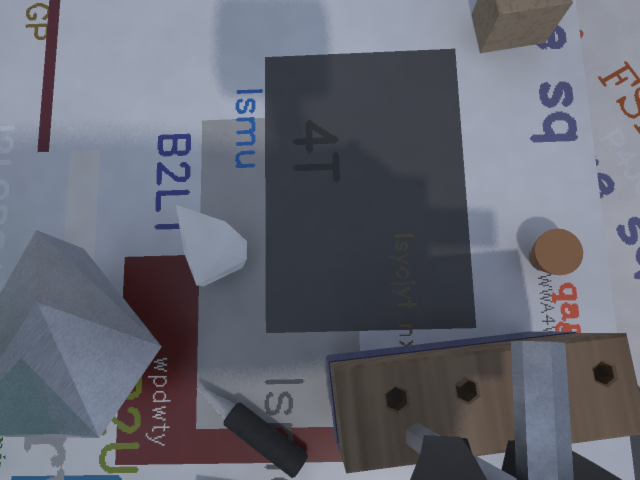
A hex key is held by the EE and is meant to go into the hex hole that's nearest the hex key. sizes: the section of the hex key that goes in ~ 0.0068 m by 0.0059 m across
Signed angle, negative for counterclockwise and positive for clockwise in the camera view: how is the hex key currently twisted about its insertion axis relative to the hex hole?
9°
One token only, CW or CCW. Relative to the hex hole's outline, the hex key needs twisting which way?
CCW
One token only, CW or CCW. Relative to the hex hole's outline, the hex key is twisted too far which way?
CW
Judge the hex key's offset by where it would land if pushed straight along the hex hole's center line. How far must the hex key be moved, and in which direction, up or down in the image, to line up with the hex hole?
5.8 mm up
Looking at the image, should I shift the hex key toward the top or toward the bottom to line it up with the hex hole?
Shift it toward the top of the image.
